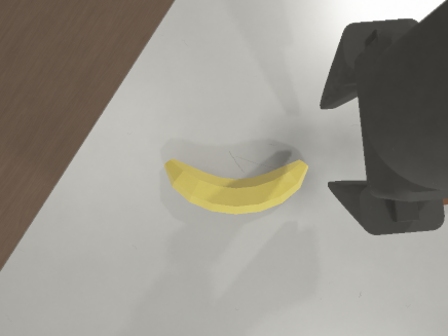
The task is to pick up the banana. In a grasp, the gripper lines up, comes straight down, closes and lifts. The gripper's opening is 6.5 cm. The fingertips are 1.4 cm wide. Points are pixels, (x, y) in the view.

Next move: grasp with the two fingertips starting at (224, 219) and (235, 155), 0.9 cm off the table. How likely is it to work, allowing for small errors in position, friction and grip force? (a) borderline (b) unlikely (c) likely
c
